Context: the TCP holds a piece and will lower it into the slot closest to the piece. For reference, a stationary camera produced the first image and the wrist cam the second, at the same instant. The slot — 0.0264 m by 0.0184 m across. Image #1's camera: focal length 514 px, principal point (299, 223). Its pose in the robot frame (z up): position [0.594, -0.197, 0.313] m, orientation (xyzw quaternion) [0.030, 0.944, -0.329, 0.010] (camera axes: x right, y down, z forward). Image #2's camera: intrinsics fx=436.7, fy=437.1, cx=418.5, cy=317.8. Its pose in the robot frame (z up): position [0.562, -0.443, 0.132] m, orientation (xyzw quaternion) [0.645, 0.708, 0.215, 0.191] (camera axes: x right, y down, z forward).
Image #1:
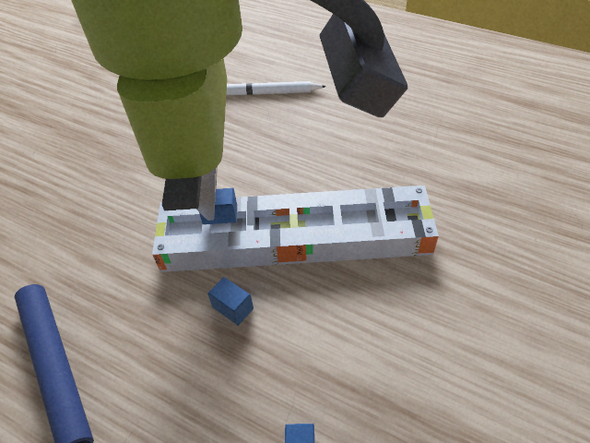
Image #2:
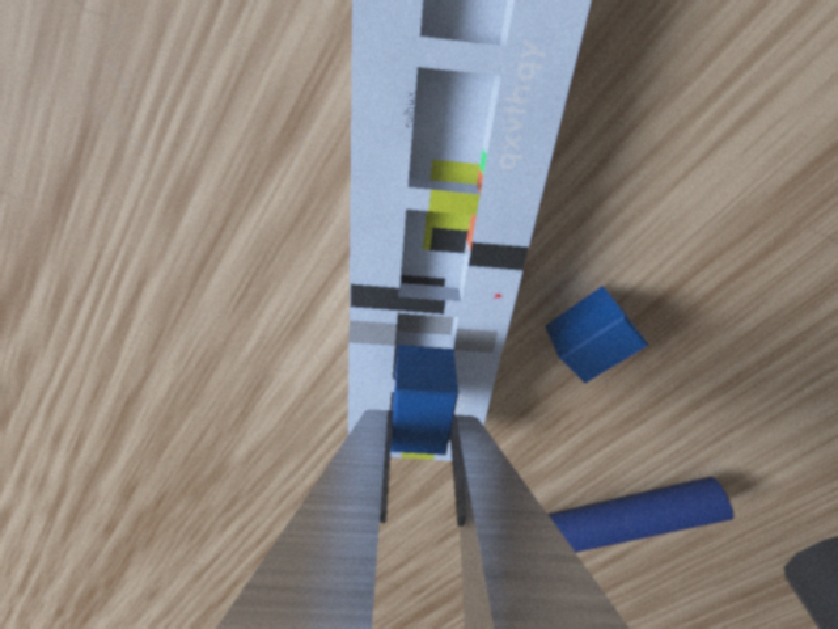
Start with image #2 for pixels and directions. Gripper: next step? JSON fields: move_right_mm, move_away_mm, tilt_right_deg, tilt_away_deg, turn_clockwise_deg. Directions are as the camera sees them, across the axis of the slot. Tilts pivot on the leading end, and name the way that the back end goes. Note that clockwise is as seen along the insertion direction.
{"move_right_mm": 0.7, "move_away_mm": -4.3, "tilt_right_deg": 0, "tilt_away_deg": 0, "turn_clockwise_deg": 0}

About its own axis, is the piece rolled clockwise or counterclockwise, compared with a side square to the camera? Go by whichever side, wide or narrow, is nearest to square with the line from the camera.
clockwise
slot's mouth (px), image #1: (228, 221)
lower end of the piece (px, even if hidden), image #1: (220, 215)
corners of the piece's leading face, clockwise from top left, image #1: (205, 208), (236, 206), (235, 222), (204, 224)
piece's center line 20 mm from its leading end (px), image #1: (215, 197)
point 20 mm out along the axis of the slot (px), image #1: (223, 204)
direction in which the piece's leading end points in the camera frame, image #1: [0.04, 0.62, 0.78]
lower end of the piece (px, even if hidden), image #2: (421, 376)
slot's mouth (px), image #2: (423, 349)
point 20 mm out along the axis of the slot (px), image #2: (424, 394)
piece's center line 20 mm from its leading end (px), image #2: (422, 425)
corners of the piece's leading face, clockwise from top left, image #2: (400, 345), (450, 348), (440, 404), (395, 401)
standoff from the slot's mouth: 7 mm
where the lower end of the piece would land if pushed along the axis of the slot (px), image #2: (421, 360)
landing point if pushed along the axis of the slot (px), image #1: (222, 222)
